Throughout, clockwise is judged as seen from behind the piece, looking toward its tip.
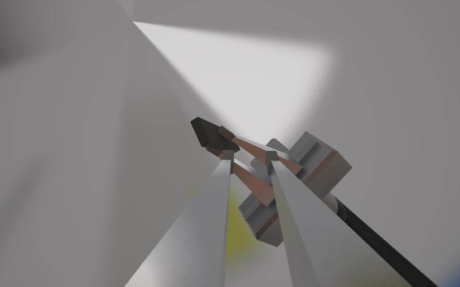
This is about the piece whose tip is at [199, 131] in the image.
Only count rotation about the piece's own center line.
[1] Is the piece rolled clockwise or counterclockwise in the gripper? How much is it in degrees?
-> 21° counterclockwise

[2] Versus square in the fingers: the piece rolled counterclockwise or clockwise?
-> Counterclockwise
